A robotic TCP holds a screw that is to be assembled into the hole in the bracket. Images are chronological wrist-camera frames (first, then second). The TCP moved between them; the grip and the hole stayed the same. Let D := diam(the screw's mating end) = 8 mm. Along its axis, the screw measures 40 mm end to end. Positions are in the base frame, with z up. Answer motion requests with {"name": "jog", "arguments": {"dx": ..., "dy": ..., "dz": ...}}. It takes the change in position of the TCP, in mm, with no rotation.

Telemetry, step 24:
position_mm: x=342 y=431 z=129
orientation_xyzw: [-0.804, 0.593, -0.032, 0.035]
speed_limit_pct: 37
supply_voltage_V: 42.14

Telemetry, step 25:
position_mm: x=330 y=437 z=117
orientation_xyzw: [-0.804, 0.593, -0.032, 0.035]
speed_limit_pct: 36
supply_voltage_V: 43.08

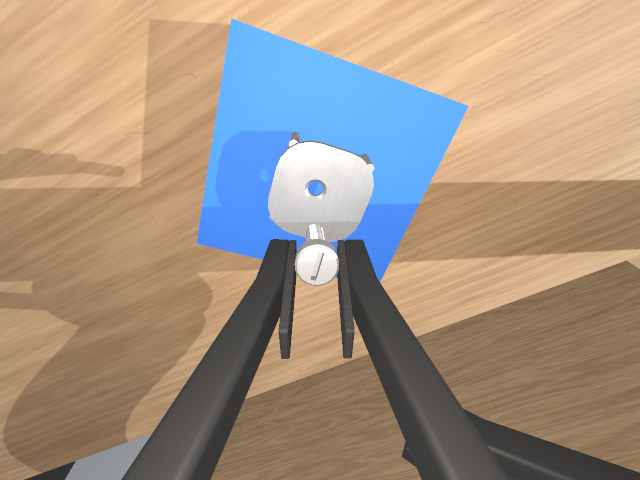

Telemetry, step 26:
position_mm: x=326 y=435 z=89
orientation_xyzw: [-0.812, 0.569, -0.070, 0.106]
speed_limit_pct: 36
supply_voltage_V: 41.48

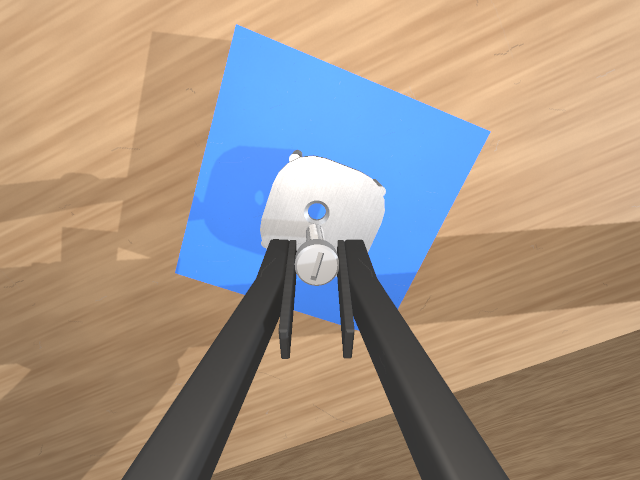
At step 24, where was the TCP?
x=342 y=431 z=129

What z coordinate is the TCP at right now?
89 mm
